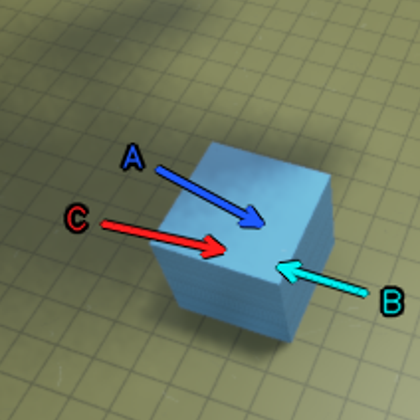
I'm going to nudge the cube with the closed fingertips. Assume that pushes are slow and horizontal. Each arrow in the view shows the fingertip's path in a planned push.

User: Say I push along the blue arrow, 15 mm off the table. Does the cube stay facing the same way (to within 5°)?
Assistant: No.
